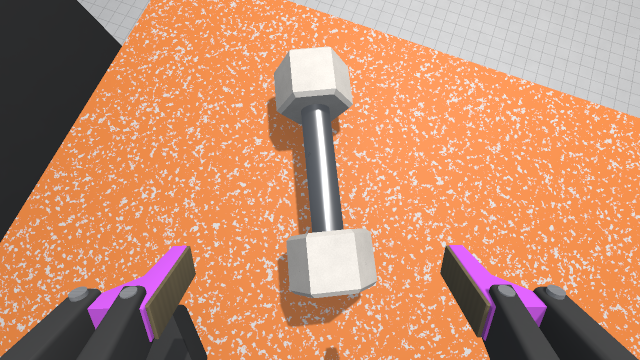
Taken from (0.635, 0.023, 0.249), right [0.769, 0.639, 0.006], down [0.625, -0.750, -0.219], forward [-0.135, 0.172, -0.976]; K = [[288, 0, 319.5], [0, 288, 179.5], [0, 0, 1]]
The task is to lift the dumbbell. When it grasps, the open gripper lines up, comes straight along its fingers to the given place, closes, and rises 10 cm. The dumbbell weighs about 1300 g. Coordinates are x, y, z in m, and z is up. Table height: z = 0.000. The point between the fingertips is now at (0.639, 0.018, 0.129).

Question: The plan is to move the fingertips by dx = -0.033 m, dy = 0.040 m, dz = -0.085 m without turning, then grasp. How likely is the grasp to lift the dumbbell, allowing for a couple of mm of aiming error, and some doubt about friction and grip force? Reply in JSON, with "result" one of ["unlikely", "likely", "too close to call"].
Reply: {"result": "unlikely"}
